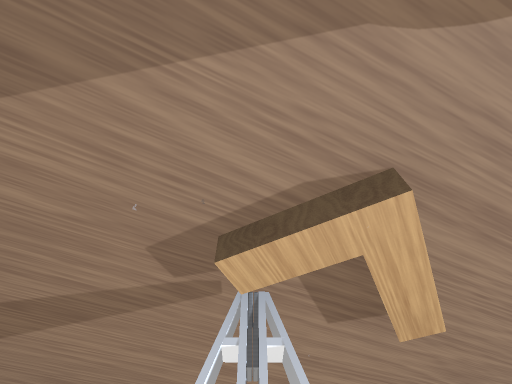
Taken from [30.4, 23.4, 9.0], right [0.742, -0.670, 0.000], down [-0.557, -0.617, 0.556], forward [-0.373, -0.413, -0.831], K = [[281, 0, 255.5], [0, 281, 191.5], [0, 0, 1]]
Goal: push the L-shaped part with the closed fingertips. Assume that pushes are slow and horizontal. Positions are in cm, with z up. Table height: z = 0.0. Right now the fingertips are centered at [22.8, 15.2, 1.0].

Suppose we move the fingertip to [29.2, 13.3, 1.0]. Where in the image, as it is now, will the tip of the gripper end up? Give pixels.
[403, 253]

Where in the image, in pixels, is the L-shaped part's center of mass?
[358, 260]

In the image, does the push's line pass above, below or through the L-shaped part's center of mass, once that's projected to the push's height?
Through it

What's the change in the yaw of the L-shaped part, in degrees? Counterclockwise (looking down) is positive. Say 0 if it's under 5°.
0

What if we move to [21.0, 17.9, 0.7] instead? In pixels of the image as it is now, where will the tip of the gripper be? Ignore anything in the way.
[183, 280]

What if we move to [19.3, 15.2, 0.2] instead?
[204, 312]

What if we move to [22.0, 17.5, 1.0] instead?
[203, 281]

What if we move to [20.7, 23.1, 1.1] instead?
[65, 224]

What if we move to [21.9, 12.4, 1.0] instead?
[277, 330]
